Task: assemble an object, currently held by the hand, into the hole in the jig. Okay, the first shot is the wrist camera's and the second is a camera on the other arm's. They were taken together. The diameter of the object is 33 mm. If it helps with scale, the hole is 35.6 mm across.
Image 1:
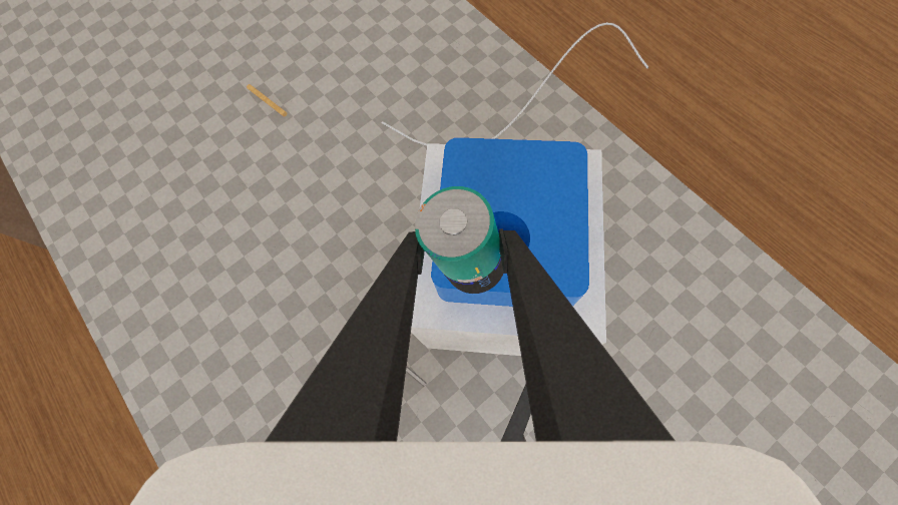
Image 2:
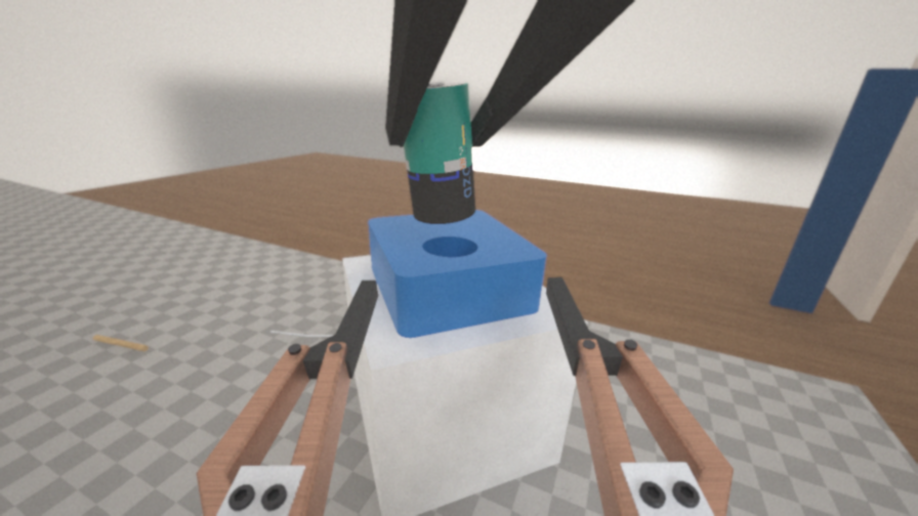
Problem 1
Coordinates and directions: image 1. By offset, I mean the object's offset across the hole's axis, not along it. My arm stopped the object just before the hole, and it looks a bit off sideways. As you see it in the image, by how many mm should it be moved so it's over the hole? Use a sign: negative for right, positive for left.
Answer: -14.7 mm

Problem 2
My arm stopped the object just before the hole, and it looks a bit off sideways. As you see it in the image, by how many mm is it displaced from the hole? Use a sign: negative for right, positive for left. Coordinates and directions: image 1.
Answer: +14.7 mm

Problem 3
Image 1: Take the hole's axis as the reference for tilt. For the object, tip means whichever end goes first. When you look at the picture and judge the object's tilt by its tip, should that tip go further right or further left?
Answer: The tip should go further left.

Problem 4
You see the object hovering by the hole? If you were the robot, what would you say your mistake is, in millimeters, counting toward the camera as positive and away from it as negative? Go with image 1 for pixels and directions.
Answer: +28.0 mm

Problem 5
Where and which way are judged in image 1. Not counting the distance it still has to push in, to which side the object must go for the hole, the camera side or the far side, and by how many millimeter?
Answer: To the far side, 28.0 mm.

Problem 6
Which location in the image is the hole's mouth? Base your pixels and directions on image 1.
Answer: (501, 237)

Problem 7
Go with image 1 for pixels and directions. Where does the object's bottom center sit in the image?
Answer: (474, 264)

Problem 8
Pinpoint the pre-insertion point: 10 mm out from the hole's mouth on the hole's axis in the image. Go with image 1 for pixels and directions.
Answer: (502, 231)

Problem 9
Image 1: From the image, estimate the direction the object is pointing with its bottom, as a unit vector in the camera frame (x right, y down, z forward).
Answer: [0.20, 0.30, 0.93]

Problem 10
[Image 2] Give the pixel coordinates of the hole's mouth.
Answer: (450, 246)

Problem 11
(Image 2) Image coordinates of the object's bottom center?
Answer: (444, 212)

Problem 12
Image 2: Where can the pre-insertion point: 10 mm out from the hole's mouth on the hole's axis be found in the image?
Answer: (450, 231)

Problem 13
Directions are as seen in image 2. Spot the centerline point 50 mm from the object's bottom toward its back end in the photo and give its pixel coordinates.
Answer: (434, 111)

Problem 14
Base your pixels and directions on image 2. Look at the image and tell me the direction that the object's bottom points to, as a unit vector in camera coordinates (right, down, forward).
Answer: [0.08, 0.88, 0.46]

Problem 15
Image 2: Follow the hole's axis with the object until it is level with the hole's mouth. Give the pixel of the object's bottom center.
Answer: (443, 267)

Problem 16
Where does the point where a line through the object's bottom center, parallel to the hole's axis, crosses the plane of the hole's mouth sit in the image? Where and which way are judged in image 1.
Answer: (475, 279)
